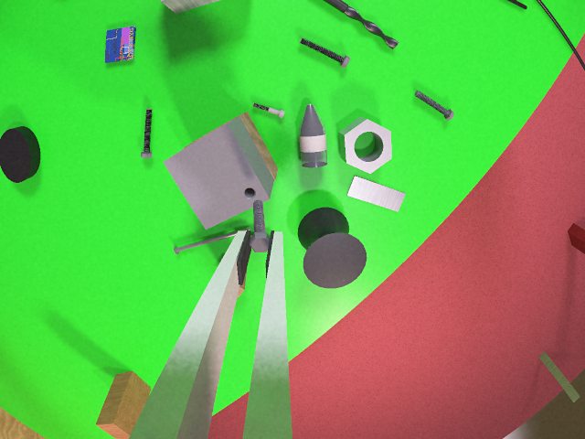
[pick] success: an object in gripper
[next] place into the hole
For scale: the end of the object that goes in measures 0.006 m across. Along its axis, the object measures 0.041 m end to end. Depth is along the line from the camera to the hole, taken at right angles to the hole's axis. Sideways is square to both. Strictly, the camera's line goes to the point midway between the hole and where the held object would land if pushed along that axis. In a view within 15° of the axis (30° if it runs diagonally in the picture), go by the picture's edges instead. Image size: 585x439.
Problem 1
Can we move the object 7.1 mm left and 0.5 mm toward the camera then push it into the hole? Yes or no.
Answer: No. Swing the object's rear end 10° left and 2° toward the camera, pivoting on its tip. Then make that move, and push it straight in.
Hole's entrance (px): (249, 193)
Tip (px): (258, 203)
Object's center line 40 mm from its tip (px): (260, 243)
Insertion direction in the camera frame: [0.01, -0.43, 0.90]
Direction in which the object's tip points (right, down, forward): [-0.13, -0.51, 0.85]
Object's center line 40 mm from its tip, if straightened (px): (248, 236)
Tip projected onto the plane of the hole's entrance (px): (259, 197)
